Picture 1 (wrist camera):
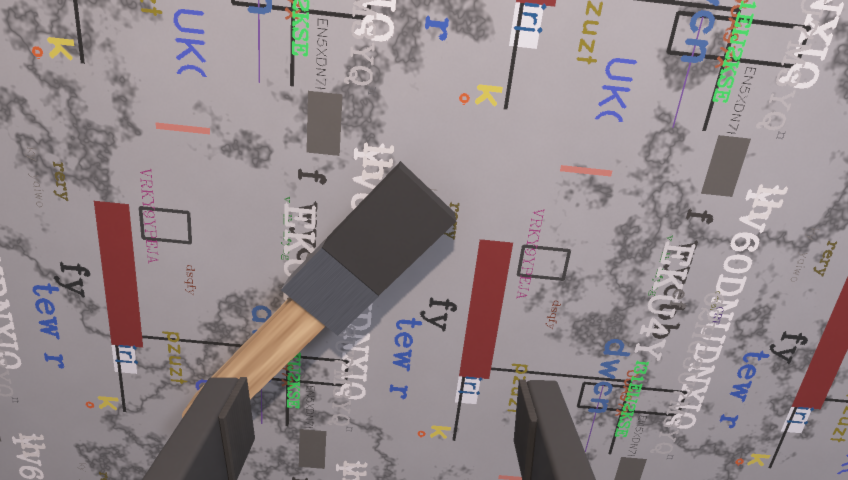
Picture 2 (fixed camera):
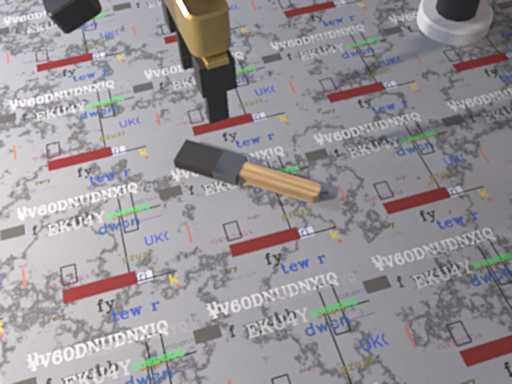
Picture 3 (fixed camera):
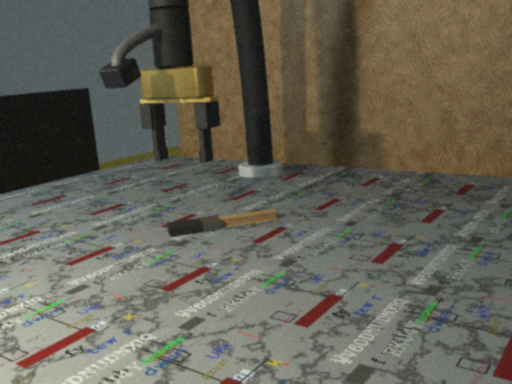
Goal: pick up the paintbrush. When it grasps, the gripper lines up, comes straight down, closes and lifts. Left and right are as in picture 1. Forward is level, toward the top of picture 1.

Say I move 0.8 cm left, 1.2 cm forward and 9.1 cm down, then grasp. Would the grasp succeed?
Yes.

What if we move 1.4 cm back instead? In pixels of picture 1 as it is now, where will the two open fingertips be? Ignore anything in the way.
(258, 452) and (512, 455)
